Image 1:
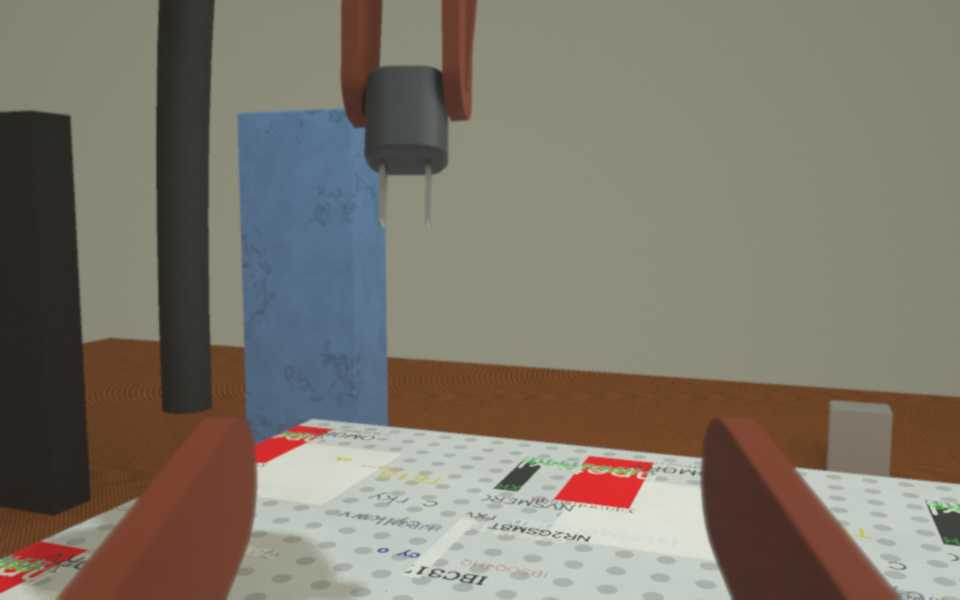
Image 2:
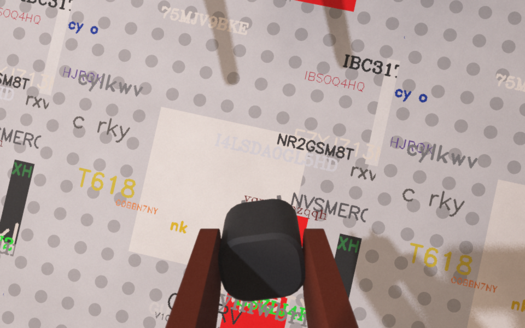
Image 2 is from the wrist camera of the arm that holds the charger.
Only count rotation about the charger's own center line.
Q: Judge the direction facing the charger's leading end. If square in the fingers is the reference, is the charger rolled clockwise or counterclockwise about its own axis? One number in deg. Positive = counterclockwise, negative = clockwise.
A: -8
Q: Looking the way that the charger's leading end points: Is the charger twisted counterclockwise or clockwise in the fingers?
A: counterclockwise
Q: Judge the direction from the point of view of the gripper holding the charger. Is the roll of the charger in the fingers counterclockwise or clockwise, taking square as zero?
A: counterclockwise
